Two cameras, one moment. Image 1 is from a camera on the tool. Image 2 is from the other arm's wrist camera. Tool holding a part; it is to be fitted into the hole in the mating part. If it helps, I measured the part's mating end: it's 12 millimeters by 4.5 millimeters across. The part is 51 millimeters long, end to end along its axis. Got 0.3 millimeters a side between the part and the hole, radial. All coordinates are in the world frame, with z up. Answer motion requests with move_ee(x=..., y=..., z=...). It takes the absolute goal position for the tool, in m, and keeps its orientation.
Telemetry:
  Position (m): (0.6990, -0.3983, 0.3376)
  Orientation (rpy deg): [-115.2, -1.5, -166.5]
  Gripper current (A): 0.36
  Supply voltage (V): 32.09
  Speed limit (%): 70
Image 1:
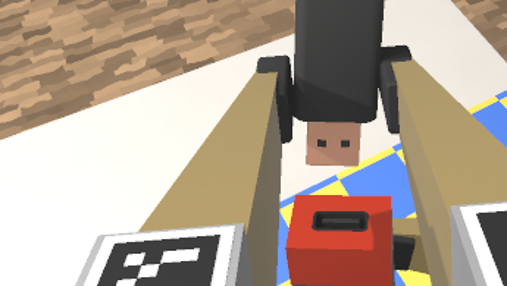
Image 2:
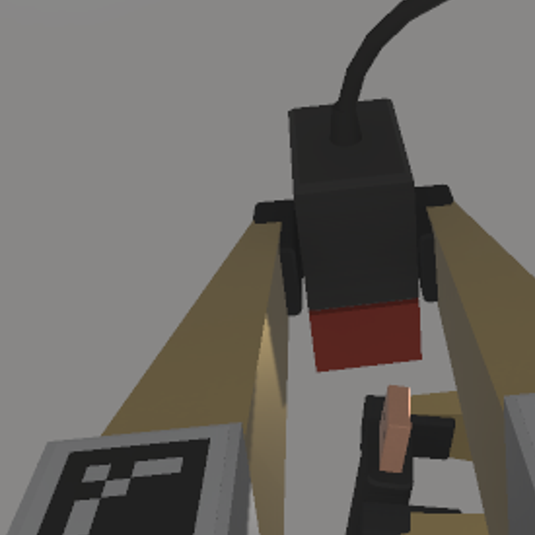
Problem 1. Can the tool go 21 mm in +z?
move_ee(x=0.6990, y=-0.3983, z=0.3586)
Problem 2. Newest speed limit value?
70%
